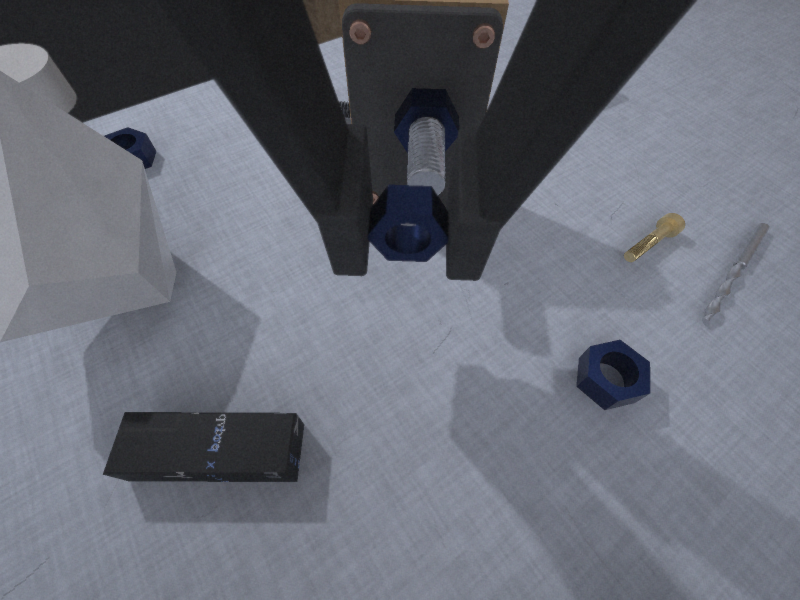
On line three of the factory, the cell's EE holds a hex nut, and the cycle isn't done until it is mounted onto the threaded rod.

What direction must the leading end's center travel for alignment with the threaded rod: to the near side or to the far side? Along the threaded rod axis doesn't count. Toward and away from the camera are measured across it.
far side
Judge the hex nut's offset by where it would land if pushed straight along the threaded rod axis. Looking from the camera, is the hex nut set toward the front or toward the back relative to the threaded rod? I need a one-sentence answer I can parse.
It is set toward the front.
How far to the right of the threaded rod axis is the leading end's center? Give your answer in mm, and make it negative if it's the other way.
-4.8
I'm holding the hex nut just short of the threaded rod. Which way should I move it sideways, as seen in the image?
Right.
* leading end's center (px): (409, 210)
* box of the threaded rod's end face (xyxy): [407, 170, 445, 199]
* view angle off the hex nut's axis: 46°
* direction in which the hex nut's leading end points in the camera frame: [0.04, -0.85, 0.52]
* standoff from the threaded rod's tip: 15.0 mm
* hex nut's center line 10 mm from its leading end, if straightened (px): (407, 238)
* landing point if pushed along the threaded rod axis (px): (410, 173)
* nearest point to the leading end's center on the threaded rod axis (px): (425, 222)
